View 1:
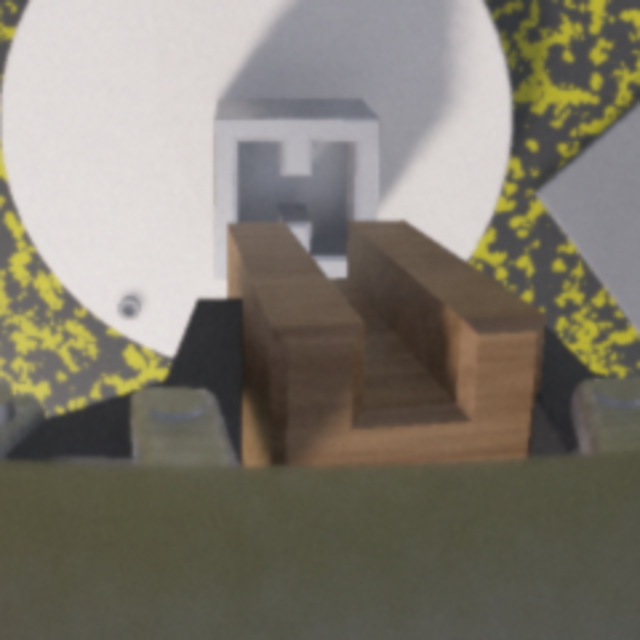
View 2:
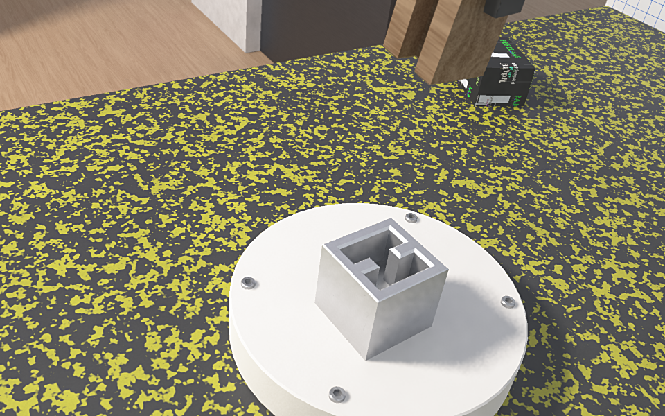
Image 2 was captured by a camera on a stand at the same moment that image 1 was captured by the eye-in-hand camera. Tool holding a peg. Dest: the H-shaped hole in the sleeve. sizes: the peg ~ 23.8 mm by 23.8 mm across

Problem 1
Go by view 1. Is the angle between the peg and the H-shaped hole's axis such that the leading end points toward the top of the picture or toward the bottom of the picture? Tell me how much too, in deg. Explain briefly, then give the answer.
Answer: Leading end at (314, 306)
50 mm back along its center line: (409, 454)
If it were straight, that would be at (353, 499)
The difference has a component of 41.5 px toward the top of the picture
At about 9.92 px/mm, that's 41.5 / 9.92 = 4.2 mm
Its back end leans asin(4.2 / 50) = 5° that way, so its leading end points toward the bottom of the picture
Answer: 5 degrees down

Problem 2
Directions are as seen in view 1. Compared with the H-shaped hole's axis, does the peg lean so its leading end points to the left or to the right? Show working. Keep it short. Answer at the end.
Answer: Leading end at (314, 306)
50 mm back along its center line: (409, 454)
If it were straight, that would be at (353, 499)
The difference has a component of 53.5 px to the right
At about 11.48 px/mm, that's 53.5 / 11.48 = 4.7 mm
Its back end leans asin(4.7 / 50) = 5° that way, so its leading end points to the left
Answer: left

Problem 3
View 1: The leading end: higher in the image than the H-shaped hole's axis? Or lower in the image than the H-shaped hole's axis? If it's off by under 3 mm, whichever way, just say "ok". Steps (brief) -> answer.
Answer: Leading end at (314, 306), H-shaped hole at (296, 200)
Gap along the axis ≈ 80.8 mm
Pushed straight in, it lands at (287, 179)
Its miss has a component of 20.9 px toward the top of the picture
Scale that way ≈ 4.49 px/mm
Offset = 20.9 / 4.49 = 4.7 mm
Answer: higher
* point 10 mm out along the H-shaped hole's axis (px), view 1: (299, 211)
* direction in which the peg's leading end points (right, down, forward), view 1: [-0.09, -0.12, 0.99]
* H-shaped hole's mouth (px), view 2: (385, 256)
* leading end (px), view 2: (431, 64)
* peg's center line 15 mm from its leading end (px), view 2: (447, 20)
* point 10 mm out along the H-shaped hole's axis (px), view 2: (389, 237)
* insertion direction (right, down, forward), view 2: [-0.11, 0.78, 0.62]
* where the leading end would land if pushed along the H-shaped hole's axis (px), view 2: (391, 249)
